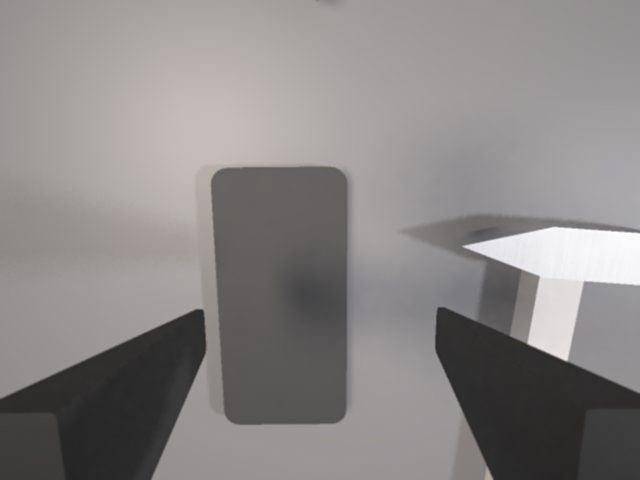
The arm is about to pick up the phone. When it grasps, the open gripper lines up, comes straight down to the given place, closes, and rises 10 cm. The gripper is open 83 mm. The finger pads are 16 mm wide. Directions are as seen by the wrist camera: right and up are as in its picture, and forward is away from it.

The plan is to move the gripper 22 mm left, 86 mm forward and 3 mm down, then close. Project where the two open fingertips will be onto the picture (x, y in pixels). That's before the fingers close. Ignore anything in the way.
[209, 301] and [355, 300]

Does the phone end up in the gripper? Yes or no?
Yes

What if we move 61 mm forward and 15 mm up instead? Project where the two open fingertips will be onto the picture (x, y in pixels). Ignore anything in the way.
[239, 273] and [401, 272]

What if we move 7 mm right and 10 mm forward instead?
[231, 324] and [447, 323]
